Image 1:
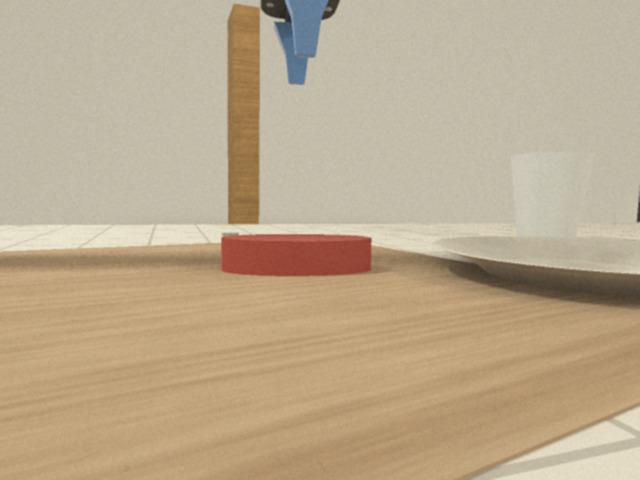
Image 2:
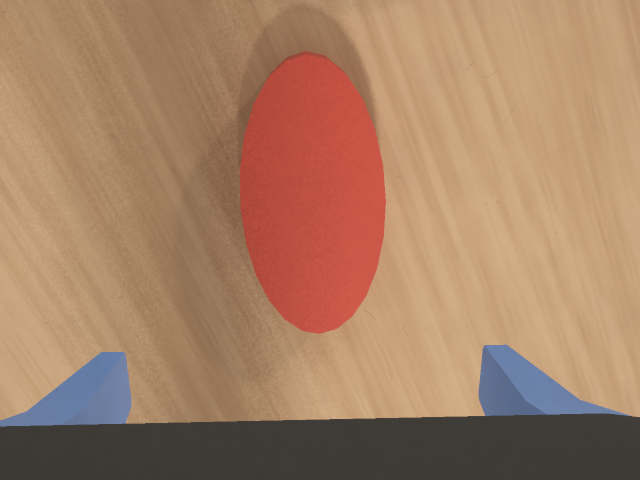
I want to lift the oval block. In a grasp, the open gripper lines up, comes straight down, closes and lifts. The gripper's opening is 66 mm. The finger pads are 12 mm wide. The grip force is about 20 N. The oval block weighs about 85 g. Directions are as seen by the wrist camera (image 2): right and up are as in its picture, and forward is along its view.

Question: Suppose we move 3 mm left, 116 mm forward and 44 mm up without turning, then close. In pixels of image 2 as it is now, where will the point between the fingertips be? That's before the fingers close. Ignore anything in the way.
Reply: (303, 189)

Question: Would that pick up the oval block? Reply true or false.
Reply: true
